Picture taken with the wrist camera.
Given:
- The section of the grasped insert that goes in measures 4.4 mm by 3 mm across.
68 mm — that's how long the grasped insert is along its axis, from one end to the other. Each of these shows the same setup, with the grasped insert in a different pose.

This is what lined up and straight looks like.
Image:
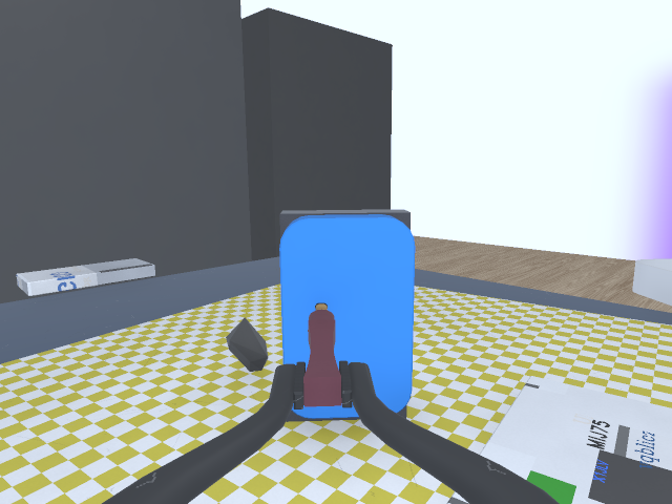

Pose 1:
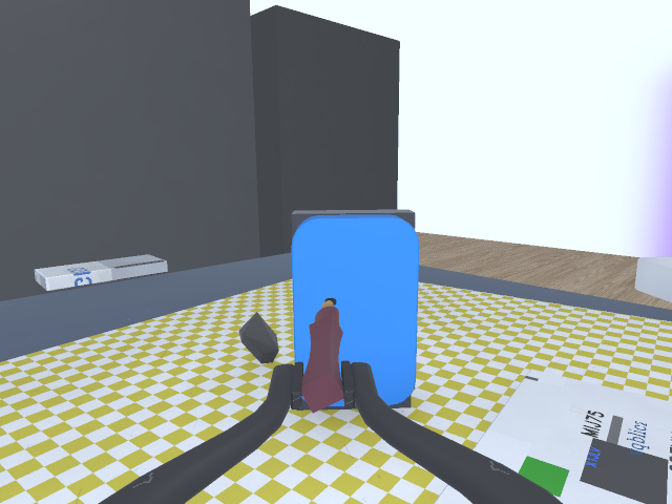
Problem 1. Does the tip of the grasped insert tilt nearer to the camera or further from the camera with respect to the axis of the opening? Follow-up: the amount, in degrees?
Nearer, 0.7 deg
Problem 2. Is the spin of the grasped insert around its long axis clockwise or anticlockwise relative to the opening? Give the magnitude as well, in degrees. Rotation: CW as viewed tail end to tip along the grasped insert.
Anticlockwise, 26.3 deg
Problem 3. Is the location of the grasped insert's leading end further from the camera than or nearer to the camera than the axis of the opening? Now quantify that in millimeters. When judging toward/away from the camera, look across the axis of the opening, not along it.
Nearer, 2.3 mm
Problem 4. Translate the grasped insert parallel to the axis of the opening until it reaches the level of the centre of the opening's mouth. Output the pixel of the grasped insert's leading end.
(327, 296)
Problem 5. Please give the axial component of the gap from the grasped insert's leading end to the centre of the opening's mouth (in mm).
11.5 mm

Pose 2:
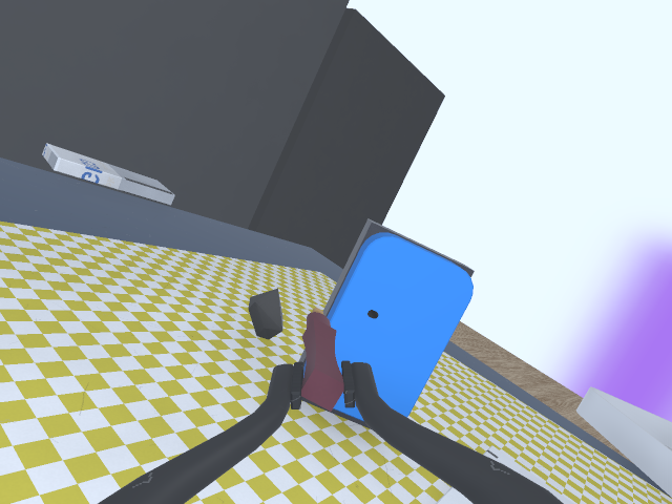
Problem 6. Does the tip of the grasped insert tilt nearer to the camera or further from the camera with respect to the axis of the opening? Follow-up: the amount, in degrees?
Further, 1.6 deg
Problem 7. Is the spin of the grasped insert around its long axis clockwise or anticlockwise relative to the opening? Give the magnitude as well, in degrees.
Clockwise, 5.2 deg
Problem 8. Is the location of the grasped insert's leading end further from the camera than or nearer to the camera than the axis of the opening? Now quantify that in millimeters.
Nearer, 11.5 mm
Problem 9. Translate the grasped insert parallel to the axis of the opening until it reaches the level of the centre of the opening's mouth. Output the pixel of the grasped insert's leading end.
(318, 298)
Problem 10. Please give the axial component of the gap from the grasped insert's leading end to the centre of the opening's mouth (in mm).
19.0 mm

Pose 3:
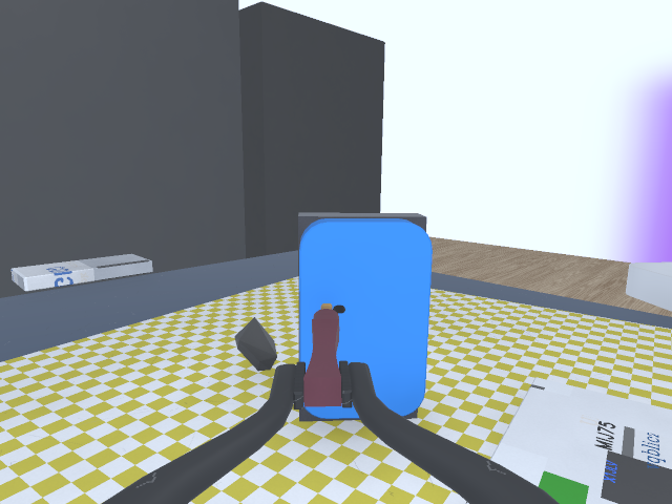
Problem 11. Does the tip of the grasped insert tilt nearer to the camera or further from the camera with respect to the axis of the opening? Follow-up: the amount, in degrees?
Further, 0.7 deg
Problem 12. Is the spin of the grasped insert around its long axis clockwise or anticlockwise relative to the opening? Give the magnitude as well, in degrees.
Anticlockwise, 1.1 deg
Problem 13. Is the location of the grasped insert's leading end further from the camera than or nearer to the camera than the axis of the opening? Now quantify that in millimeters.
Nearer, 2.7 mm
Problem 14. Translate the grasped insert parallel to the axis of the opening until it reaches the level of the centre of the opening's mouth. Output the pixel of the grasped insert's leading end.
(326, 304)
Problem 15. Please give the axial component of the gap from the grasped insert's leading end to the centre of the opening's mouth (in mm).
2.5 mm

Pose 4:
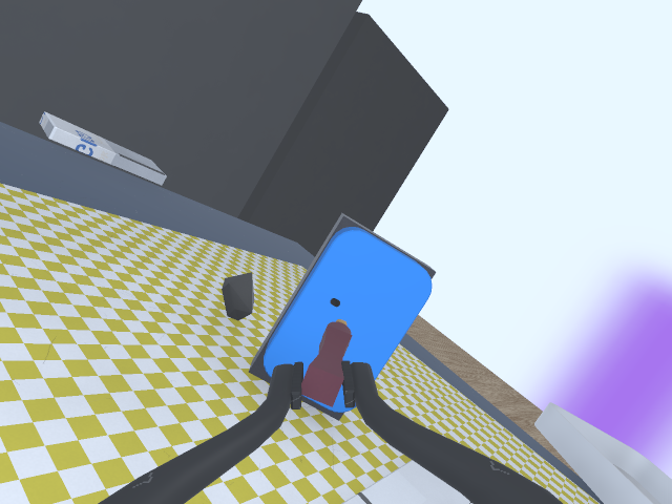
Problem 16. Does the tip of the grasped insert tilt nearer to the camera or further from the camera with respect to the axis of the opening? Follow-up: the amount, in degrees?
Further, 7.2 deg
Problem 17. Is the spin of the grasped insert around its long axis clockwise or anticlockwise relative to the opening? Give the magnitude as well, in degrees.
Anticlockwise, 9.8 deg
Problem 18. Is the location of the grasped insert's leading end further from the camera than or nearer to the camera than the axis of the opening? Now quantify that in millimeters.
Nearer, 0.9 mm
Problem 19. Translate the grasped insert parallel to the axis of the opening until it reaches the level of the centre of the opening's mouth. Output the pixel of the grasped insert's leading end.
(337, 300)
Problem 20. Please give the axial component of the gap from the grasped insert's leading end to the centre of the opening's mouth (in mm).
31.9 mm
